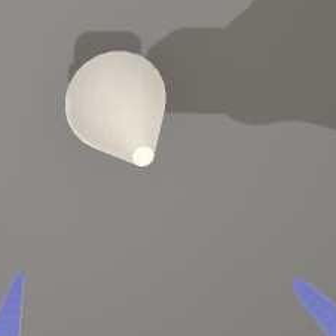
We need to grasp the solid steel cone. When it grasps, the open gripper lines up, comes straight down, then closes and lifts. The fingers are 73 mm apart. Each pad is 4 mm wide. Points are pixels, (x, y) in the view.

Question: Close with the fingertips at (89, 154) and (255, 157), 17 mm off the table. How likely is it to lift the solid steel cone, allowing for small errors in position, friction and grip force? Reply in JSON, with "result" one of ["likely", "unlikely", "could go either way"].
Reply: {"result": "unlikely"}
